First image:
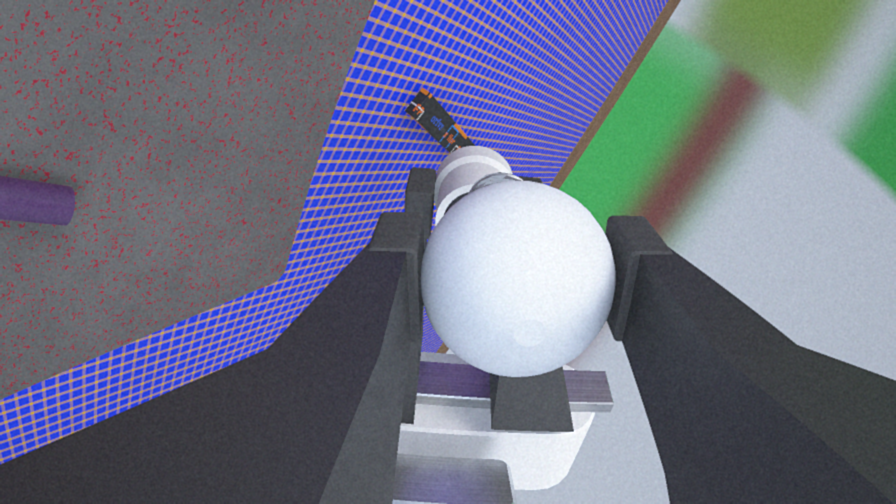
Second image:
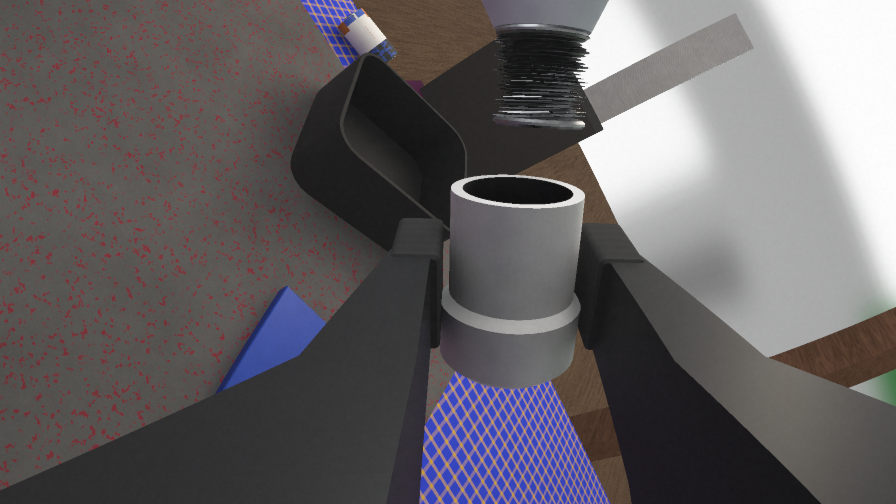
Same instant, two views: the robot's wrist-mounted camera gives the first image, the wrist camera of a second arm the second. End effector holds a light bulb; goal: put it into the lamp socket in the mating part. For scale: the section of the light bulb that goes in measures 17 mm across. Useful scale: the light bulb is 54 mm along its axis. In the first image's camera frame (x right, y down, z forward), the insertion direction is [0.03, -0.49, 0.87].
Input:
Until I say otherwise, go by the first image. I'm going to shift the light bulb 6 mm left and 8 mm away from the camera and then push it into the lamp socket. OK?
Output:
No. Swing the light bulb's rear end 3.1 degrees away from the camera, pivoting on its leading end. Then make that move, and push it straight in.

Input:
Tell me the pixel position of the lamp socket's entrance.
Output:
(476, 223)

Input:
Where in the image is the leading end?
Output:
(500, 204)

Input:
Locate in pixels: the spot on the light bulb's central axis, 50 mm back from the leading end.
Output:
(527, 319)

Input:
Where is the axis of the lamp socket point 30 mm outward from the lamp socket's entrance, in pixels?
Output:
(480, 283)

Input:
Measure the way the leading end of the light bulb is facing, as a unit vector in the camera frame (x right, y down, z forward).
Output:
[0.02, -0.44, 0.90]

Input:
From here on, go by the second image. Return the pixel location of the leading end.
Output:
(538, 125)

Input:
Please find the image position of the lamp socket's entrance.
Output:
(518, 189)

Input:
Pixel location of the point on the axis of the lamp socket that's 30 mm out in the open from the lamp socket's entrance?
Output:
(525, 1)

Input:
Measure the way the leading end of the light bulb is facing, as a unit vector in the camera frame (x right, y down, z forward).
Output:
[-0.02, 0.95, 0.33]

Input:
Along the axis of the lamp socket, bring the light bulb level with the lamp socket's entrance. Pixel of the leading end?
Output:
(535, 177)

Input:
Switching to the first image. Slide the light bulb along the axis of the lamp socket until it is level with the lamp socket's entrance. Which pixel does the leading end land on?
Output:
(497, 190)

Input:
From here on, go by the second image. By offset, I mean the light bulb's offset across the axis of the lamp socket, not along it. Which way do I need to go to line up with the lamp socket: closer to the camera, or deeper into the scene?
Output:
Closer to the camera.

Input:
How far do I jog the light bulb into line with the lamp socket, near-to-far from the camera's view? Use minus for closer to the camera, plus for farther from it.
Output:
-10 mm
